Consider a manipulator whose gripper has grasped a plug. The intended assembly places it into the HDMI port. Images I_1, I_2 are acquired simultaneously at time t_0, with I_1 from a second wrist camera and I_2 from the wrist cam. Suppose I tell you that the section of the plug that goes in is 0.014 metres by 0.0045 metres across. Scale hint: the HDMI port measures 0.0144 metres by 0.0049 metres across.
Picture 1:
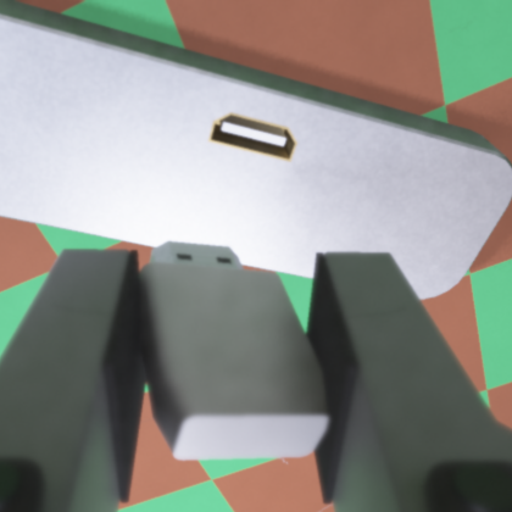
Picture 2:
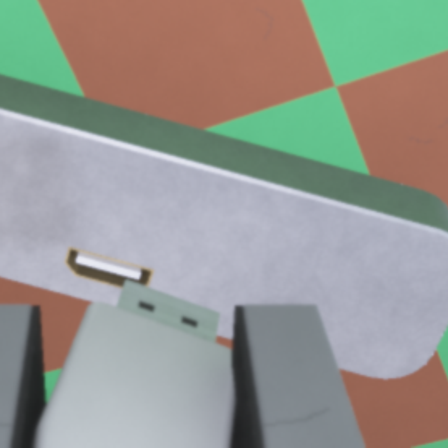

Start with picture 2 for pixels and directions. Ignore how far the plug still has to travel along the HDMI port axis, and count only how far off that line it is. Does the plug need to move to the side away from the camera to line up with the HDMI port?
Yes

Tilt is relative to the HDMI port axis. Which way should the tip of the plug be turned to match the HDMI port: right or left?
Left

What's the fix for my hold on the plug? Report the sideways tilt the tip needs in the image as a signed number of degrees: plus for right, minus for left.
-8°

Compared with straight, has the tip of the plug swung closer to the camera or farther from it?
farther

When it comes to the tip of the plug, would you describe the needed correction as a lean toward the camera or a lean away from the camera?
Toward

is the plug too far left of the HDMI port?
no

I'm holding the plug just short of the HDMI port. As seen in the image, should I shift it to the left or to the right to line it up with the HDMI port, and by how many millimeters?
To the left, 10 mm

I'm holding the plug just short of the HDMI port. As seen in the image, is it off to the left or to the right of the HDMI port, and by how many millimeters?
To the right, 10 mm

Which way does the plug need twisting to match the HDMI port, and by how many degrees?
Clockwise, 2°
